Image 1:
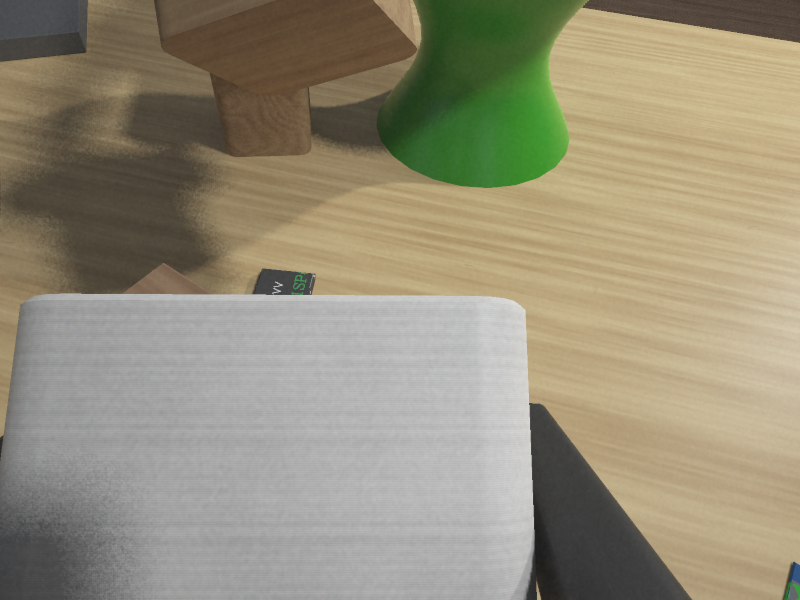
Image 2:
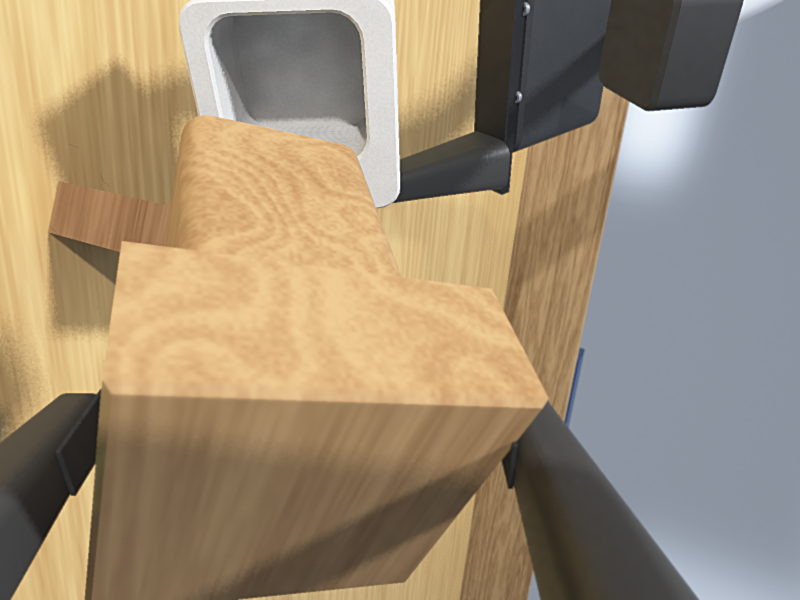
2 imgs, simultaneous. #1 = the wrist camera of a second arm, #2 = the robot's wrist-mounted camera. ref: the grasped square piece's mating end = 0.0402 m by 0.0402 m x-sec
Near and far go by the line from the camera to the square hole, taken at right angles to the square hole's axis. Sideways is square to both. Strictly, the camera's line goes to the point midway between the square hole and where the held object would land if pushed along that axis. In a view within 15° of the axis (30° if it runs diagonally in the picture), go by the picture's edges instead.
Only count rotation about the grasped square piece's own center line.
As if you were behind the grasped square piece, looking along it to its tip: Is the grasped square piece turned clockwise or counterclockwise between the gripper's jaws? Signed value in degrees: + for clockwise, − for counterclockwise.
21
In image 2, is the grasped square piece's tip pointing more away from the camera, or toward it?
away
